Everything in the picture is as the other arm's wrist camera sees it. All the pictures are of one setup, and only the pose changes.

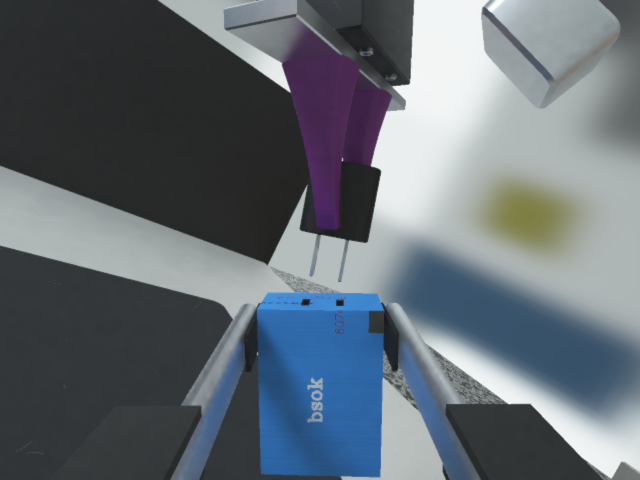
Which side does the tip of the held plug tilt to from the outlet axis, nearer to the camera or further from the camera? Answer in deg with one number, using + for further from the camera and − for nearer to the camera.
-5
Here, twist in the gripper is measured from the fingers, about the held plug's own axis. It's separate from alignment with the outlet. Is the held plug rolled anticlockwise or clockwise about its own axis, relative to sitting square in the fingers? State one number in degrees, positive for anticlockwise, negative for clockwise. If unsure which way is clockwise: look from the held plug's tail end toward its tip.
20
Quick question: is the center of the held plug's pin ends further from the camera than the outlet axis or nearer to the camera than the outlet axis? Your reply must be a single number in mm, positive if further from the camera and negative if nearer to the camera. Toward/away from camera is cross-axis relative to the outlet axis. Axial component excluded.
27.5
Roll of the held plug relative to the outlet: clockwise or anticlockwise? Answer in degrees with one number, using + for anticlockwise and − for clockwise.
-3
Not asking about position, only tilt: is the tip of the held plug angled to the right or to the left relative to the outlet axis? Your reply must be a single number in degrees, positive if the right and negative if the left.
-11
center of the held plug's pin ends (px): [325, 278]

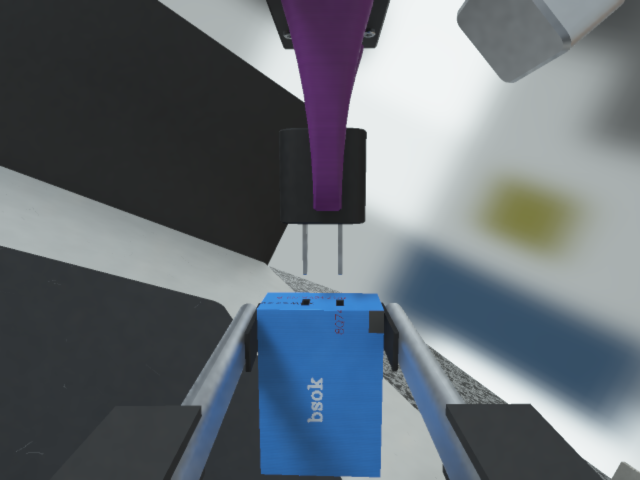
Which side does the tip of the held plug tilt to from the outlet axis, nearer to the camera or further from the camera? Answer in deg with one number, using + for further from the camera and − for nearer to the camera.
0
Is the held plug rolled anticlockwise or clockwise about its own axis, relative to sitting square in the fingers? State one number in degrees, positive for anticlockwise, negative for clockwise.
0
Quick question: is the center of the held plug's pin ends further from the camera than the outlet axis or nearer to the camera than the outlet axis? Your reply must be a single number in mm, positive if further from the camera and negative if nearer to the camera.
0.0
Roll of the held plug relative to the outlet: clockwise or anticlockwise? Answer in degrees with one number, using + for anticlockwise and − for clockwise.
0
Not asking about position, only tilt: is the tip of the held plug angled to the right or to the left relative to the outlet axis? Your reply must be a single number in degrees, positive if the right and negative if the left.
0
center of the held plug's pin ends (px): [322, 273]

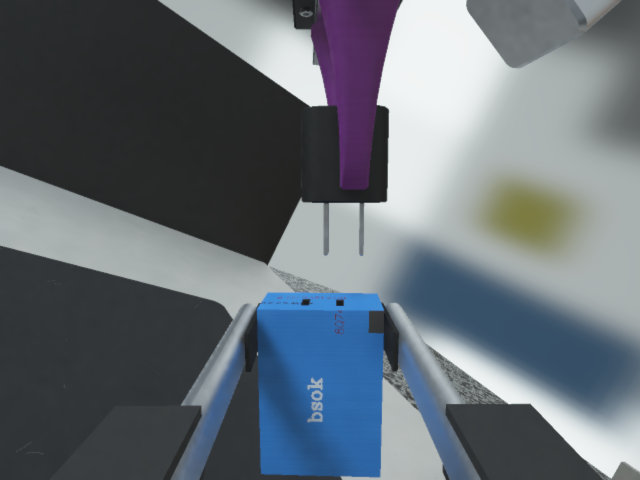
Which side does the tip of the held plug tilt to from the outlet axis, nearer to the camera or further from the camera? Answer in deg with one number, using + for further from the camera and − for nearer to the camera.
-1
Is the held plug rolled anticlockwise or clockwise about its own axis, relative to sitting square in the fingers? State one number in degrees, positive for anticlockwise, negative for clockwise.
-7
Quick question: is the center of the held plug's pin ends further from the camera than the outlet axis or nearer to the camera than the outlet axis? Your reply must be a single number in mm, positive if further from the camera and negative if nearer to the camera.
-0.2
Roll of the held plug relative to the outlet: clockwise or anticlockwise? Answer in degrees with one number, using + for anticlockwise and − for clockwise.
-2
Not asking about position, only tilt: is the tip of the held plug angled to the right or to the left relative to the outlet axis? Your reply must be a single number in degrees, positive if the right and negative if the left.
0
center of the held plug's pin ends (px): [343, 254]

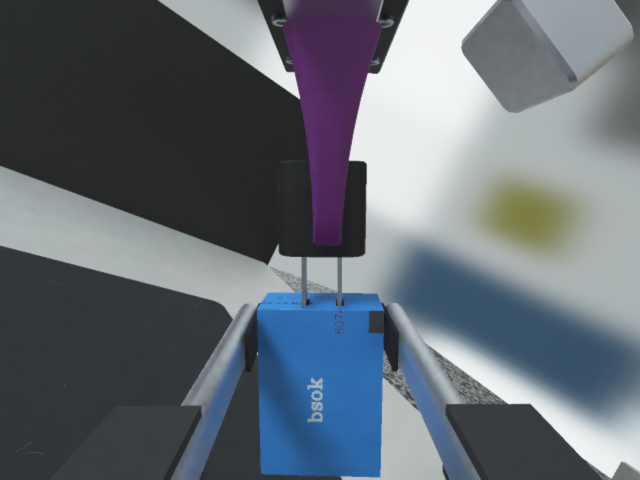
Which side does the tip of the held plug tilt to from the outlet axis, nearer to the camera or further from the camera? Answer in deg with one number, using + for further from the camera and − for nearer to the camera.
-1
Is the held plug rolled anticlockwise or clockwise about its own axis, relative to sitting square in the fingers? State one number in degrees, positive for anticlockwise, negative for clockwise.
0
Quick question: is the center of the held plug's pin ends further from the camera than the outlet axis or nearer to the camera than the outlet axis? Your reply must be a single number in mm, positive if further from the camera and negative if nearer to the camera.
-4.0
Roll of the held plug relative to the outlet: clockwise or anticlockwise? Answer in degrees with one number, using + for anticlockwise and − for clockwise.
0
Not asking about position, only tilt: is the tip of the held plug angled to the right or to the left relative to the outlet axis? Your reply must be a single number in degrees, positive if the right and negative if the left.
0
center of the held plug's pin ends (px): [321, 305]

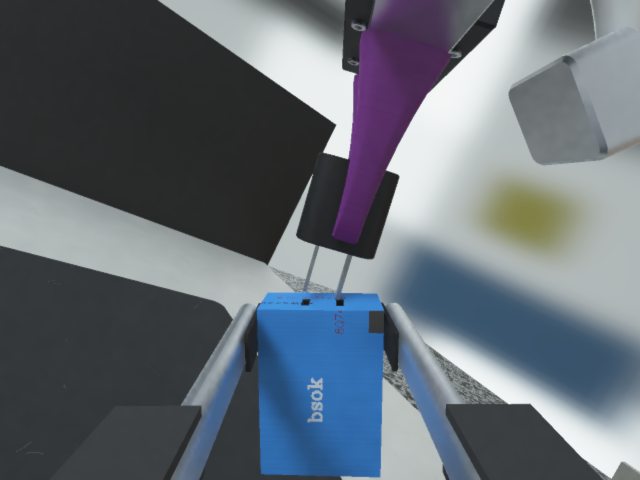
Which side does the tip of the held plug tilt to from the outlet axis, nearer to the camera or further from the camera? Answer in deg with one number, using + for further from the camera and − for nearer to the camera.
1
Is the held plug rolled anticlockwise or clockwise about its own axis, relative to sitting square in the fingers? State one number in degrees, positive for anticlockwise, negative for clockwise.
0
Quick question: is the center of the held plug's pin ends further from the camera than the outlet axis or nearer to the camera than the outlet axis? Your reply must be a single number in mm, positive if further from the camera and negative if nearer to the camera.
4.9
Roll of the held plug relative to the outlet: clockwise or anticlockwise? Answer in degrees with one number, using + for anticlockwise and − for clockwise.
0
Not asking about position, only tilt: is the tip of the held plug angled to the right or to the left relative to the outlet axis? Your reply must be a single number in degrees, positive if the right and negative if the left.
-16
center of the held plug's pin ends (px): [320, 293]

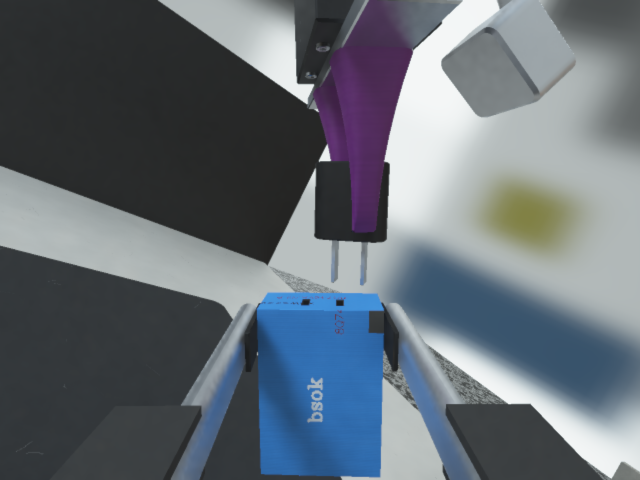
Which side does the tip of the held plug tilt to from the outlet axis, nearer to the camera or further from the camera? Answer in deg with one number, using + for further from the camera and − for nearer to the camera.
-1
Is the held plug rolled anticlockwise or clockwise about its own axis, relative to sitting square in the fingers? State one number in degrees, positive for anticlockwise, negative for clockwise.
-25
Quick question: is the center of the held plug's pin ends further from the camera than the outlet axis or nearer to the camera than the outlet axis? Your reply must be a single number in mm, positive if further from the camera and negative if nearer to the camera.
22.8
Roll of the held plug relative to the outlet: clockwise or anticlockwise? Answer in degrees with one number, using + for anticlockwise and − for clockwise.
-15
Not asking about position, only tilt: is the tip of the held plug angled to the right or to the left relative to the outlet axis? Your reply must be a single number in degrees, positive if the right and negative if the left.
-1
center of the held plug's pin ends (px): [348, 282]

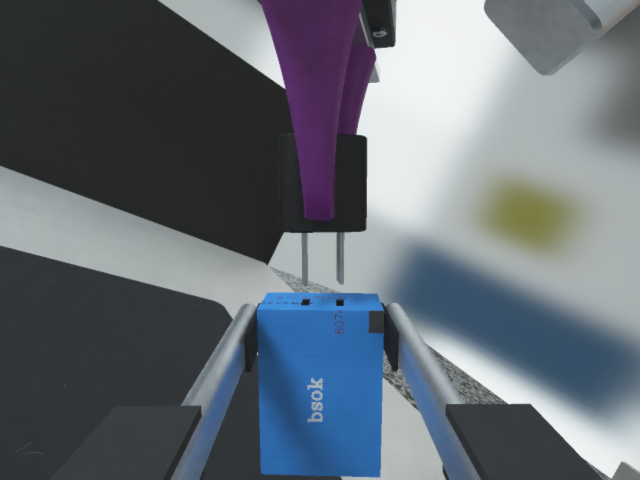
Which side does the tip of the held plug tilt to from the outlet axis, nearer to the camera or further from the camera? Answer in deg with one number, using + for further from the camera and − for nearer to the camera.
-2
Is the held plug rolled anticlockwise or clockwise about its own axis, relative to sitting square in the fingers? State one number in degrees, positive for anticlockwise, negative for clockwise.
21
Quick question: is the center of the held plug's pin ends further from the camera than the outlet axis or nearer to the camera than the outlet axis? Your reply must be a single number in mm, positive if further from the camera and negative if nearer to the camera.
-5.1
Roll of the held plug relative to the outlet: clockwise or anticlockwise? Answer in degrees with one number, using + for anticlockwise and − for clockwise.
10
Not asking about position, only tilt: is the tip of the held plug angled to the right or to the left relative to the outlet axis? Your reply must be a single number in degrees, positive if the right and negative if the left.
0
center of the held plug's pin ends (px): [322, 283]

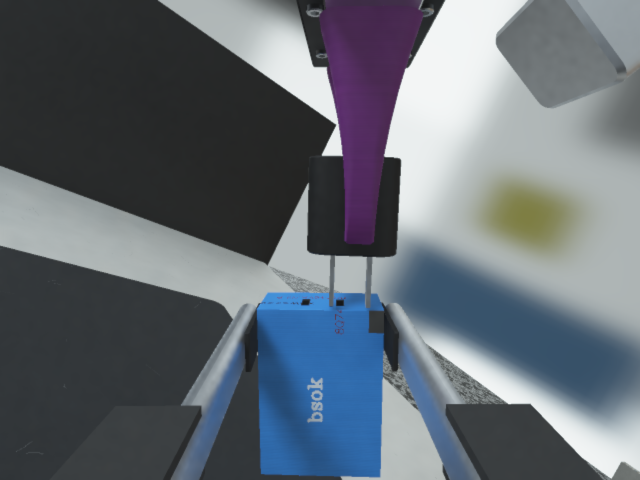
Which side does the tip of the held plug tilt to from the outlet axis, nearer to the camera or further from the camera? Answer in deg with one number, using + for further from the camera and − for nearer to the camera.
0
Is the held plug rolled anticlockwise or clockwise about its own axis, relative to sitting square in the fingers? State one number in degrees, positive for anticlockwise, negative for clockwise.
0
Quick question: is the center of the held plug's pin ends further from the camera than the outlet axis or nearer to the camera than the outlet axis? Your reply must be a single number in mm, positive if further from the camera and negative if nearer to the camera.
-7.1
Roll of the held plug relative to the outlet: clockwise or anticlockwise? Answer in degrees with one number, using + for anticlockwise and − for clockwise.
-1
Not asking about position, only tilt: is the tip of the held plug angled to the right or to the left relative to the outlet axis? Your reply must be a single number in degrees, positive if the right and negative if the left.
-2
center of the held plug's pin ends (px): [349, 305]
